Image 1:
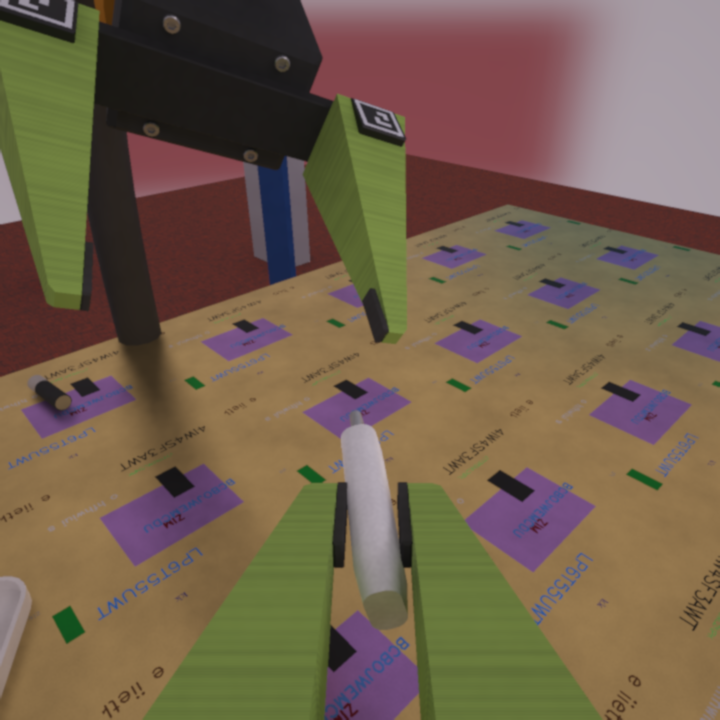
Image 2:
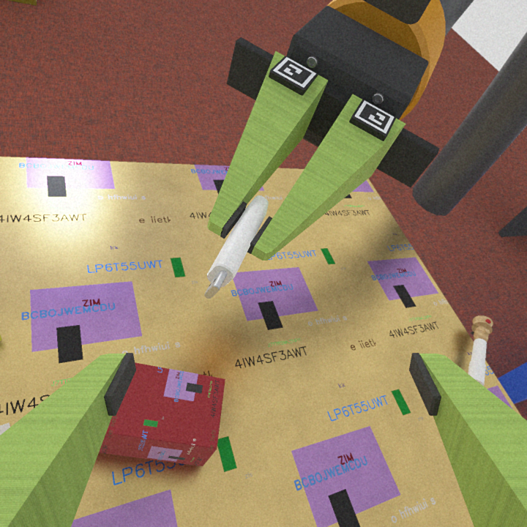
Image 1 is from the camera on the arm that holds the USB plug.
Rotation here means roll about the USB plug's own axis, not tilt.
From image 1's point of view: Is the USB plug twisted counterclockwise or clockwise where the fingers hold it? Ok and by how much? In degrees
14° counterclockwise
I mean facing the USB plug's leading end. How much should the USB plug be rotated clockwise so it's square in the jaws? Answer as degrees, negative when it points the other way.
-14
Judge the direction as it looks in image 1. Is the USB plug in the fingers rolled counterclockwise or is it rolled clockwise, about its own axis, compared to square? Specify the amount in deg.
14° counterclockwise
